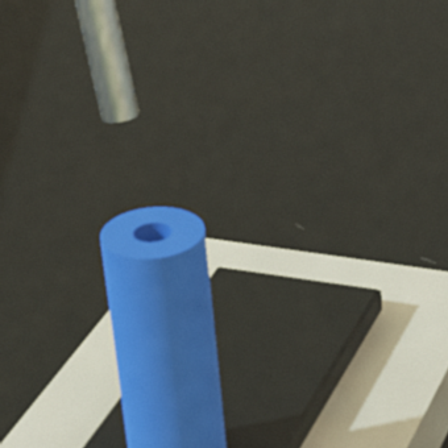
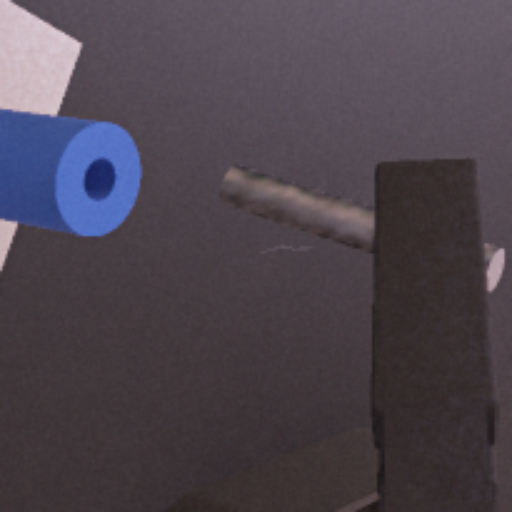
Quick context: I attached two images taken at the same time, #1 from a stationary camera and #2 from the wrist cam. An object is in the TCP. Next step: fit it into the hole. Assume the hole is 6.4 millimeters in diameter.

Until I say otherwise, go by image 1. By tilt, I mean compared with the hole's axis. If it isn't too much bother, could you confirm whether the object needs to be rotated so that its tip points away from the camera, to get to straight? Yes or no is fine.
Yes

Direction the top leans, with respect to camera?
Away from the camera.

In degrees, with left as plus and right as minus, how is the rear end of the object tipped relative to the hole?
+5°

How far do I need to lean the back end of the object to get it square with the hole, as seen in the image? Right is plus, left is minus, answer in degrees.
5°

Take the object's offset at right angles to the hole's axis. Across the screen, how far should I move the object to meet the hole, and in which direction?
3 mm to the right

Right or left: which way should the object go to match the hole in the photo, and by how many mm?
Right, 3 mm

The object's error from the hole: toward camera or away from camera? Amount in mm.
Toward camera, 1 mm.

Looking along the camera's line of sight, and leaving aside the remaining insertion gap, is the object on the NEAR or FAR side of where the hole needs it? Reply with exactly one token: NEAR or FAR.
NEAR

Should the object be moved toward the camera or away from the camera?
away from the camera
